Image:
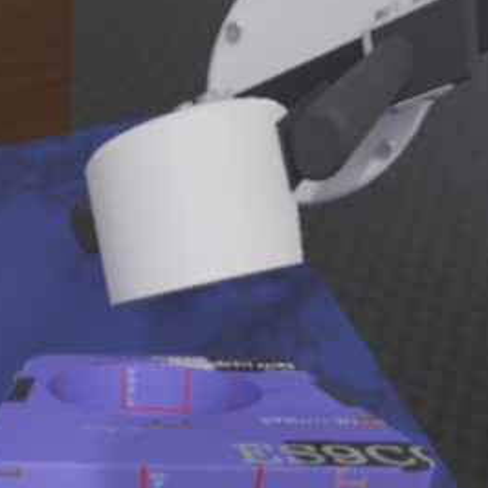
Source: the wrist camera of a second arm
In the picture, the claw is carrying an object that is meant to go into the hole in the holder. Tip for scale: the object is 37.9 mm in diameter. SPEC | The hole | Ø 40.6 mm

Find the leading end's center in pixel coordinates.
[202, 284]

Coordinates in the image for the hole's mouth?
[152, 385]

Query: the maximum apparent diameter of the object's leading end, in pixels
195

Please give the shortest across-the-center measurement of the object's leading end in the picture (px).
4

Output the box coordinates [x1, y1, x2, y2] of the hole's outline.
[46, 363, 262, 417]

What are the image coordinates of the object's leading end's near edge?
[204, 282]

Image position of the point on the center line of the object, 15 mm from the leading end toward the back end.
[191, 205]

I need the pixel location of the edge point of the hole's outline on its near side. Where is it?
[145, 416]

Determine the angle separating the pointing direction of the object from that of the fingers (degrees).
70

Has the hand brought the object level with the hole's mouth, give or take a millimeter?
No

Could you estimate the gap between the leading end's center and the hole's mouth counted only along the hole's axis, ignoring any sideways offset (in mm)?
17.2

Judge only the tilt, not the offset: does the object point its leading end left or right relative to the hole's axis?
Right

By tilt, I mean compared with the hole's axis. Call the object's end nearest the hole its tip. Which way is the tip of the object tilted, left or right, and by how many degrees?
Right, 14 degrees

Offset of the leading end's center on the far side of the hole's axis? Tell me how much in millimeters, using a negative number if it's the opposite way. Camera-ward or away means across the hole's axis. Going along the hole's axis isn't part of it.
16.0

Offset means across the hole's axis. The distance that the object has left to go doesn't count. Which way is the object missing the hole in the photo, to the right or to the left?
It's missing it to the right.

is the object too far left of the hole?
no

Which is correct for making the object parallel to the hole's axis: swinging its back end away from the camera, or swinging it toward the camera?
Toward

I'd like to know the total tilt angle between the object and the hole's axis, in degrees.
15
